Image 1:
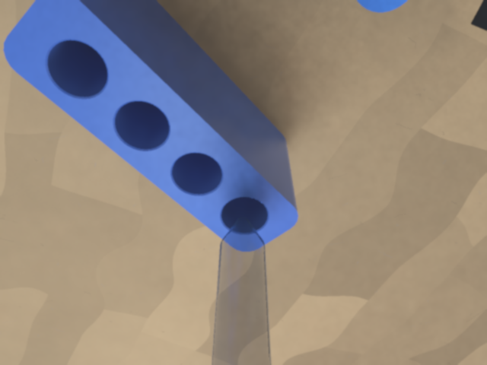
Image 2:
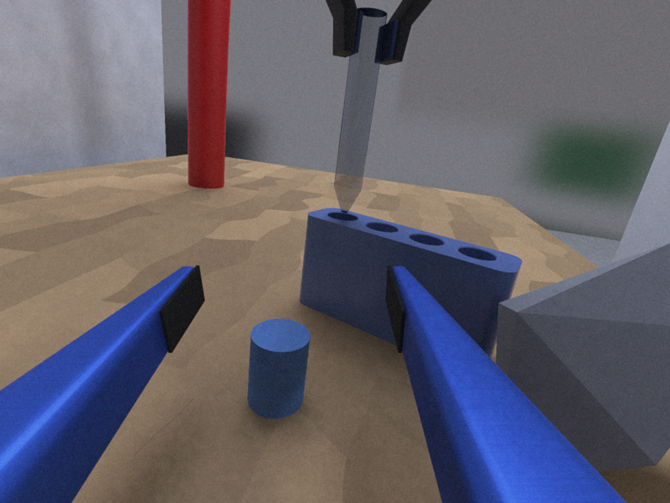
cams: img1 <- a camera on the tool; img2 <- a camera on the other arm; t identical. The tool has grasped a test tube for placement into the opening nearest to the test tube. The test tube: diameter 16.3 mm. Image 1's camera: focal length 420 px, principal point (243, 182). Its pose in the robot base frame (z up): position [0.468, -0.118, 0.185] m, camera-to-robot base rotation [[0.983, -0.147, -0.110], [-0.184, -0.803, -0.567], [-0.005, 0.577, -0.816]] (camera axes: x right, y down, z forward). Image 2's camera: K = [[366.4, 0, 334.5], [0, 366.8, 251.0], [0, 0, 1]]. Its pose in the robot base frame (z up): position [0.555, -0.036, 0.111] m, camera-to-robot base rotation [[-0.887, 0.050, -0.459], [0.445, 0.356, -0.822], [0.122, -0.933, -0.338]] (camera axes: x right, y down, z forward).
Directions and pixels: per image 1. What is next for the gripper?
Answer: It's lined up and straight, so slide it straight in.
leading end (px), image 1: (242, 220)
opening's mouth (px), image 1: (244, 216)
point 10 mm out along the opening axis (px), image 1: (244, 233)
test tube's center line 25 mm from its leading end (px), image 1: (242, 268)
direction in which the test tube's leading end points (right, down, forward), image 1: [0.00, -0.58, 0.82]
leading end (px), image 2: (344, 211)
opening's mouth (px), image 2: (342, 216)
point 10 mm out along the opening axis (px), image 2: (345, 199)
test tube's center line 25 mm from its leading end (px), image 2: (350, 169)
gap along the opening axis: 2.6 mm
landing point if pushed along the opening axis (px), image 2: (343, 216)
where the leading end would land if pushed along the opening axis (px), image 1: (242, 216)
